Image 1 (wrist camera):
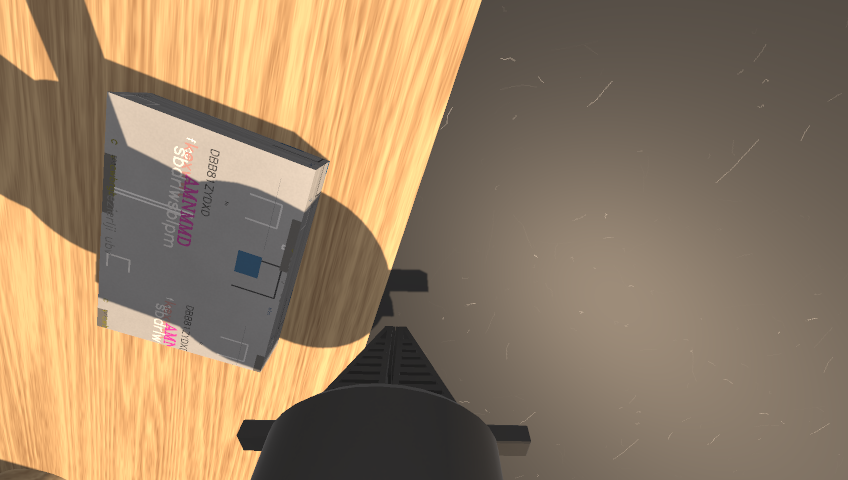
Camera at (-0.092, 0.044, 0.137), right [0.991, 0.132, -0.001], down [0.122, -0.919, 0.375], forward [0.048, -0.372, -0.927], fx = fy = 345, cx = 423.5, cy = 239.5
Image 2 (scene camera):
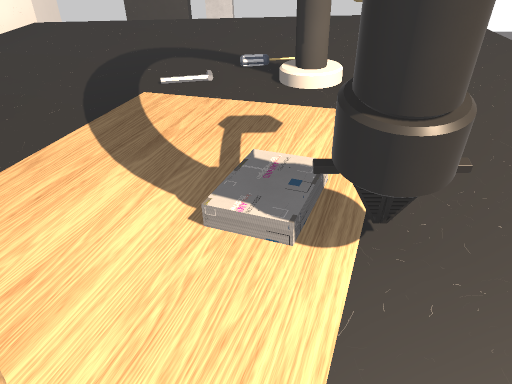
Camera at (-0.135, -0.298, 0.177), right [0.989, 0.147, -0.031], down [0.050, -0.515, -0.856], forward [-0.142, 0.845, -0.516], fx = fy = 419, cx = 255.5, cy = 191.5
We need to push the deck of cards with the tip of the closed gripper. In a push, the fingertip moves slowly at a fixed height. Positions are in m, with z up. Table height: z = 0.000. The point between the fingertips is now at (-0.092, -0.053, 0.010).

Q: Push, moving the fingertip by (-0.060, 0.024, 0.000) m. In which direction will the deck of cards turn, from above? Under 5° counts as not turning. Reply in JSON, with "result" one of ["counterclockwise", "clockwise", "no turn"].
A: {"result": "no turn"}
